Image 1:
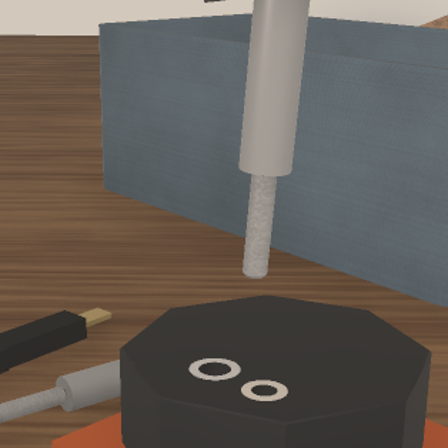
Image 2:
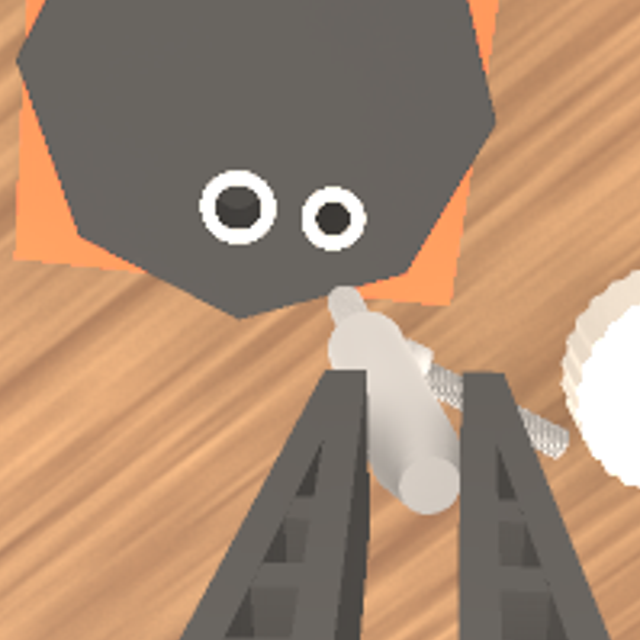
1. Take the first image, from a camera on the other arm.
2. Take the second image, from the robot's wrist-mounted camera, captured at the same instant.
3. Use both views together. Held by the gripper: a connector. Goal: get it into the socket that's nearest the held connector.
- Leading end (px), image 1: [254, 275]
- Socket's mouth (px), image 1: [264, 390]
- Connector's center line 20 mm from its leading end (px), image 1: [266, 156]
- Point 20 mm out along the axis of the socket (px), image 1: [267, 282]
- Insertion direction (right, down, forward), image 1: [0.00, 0.94, 0.34]
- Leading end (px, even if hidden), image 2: [343, 300]
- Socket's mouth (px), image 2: [333, 218]
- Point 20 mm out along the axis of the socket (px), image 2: [342, 263]
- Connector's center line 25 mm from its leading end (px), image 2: [376, 369]
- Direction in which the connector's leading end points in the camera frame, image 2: [-0.20, -0.39, 0.90]
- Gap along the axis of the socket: 22.3 mm
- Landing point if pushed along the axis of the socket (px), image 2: [333, 247]
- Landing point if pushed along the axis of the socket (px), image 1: [251, 398]
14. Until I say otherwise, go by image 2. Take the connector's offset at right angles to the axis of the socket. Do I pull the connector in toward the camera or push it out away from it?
Pull it in toward the camera, 3.8 mm.
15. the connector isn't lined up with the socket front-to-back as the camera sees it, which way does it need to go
forward, toward the camera
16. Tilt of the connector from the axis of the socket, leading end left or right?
Left
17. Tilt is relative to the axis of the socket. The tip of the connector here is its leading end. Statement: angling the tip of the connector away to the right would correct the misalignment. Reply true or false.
true
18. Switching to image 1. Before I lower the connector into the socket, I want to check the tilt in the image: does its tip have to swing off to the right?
Yes
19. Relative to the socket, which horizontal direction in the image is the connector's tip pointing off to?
Left
